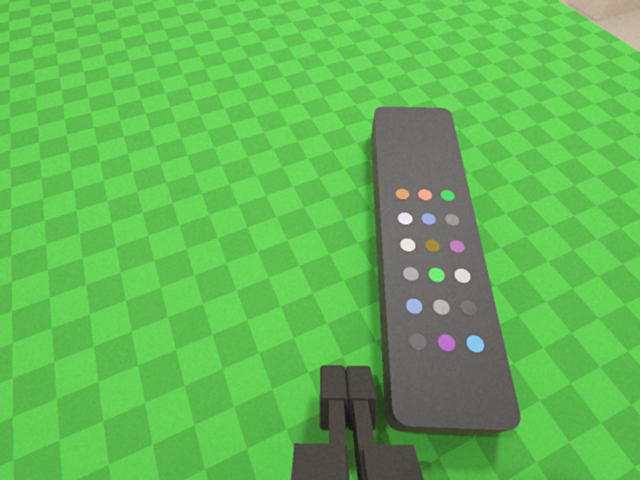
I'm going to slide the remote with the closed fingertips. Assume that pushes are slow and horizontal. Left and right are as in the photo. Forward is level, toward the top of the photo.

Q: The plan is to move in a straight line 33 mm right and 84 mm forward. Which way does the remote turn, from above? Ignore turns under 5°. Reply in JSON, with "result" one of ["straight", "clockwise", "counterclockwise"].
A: {"result": "straight"}
